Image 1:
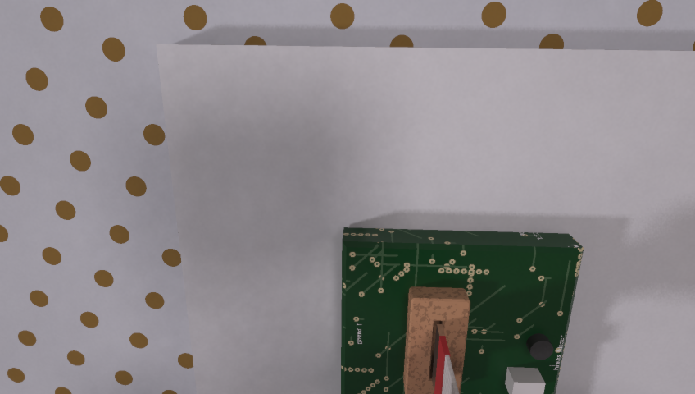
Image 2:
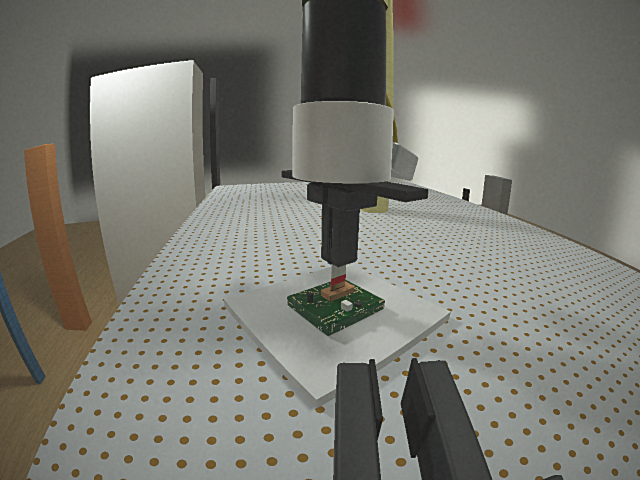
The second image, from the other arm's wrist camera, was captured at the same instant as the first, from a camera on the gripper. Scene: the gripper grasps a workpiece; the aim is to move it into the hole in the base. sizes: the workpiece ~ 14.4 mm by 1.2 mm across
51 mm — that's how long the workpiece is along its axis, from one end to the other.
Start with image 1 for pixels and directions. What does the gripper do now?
It's lined up and straight, so push it straight in.
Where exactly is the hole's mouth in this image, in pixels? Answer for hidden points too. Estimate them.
[436, 351]
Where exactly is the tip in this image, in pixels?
[436, 352]
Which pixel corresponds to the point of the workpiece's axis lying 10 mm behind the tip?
[444, 385]
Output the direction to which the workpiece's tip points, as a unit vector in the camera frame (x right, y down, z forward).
[0.04, -0.32, 0.95]
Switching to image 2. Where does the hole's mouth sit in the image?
[338, 288]
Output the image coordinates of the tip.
[338, 287]
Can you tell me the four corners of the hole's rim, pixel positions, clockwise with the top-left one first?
[329, 290], [344, 284], [345, 285], [331, 291]
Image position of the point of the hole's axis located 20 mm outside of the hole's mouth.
[338, 264]
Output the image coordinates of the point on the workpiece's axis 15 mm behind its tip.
[338, 270]
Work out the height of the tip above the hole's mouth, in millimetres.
0.5 mm
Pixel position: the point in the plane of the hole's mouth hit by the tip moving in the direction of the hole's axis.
[338, 288]
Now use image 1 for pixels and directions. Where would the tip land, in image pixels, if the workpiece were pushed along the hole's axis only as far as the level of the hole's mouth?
[436, 351]
